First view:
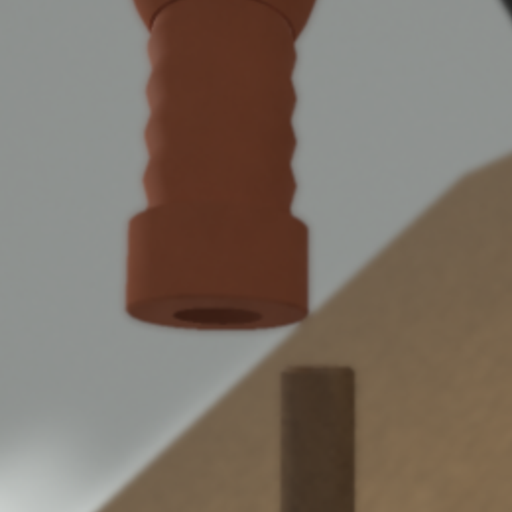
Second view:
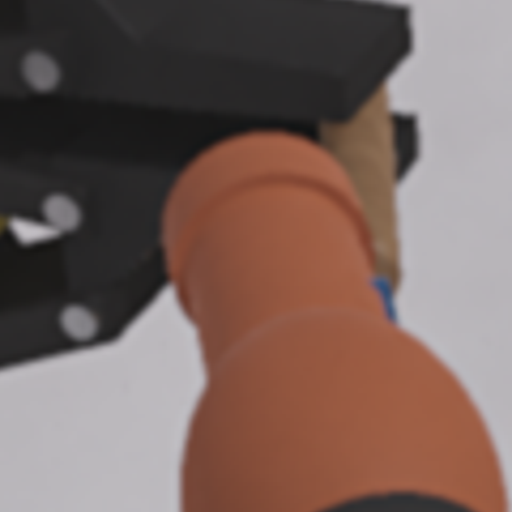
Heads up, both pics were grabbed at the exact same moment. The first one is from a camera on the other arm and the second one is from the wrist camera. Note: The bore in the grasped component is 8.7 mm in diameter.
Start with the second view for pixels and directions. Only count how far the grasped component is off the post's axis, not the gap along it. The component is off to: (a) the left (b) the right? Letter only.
a

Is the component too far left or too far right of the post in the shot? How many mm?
Left, 9.3 mm

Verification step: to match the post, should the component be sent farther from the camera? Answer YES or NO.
YES

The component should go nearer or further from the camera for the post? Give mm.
Further, 8.7 mm.

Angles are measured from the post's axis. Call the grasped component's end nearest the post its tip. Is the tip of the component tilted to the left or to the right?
The tip is tilted to the left.

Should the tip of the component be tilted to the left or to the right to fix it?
The tip should be tilted to the right.

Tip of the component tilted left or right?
Left
